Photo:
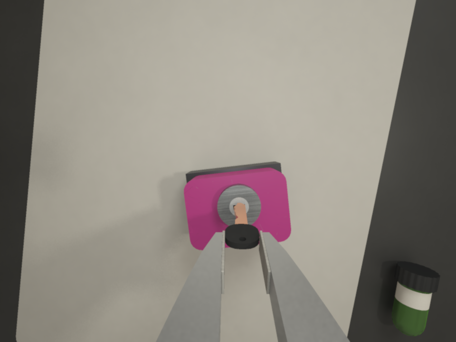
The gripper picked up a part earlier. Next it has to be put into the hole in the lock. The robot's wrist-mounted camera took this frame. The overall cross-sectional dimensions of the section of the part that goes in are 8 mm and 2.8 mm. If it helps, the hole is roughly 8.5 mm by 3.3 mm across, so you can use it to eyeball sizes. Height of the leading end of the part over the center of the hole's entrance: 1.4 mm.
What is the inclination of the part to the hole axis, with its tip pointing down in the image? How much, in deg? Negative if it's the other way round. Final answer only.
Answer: -15
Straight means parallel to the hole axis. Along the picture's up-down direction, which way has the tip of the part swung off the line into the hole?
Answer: Upward
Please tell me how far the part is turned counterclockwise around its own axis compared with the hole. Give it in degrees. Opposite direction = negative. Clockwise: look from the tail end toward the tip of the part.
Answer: -7
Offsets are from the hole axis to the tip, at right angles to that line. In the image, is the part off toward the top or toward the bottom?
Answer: Top
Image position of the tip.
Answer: (239, 204)
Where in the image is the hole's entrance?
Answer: (239, 206)
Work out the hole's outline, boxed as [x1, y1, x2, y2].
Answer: [233, 204, 245, 209]
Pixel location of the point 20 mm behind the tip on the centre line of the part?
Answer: (240, 219)
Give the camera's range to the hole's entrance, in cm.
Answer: 19.0 cm
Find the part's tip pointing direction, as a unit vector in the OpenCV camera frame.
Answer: [0.00, -0.34, 0.94]
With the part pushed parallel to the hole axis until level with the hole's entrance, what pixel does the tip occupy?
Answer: (239, 204)
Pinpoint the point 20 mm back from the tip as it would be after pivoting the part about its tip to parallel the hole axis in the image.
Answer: (240, 211)
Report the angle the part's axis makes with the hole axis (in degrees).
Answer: 15
